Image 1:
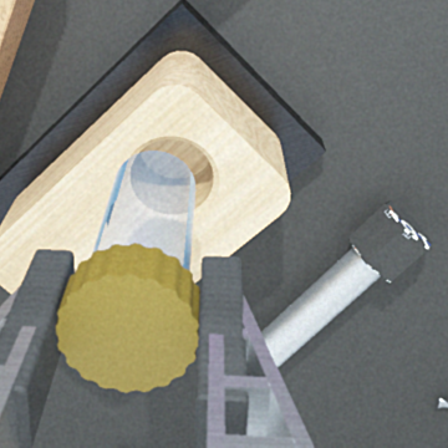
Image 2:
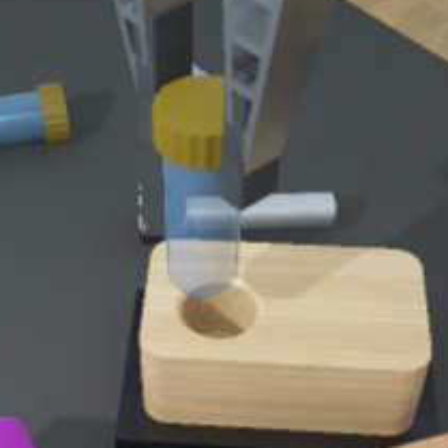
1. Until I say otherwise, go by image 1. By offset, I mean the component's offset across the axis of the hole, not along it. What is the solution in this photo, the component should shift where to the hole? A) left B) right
B
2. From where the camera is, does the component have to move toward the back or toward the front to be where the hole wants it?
back
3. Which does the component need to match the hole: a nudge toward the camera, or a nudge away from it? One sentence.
It needs a nudge away from the camera.
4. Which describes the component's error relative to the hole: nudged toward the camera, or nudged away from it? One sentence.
It's nudged toward the camera.
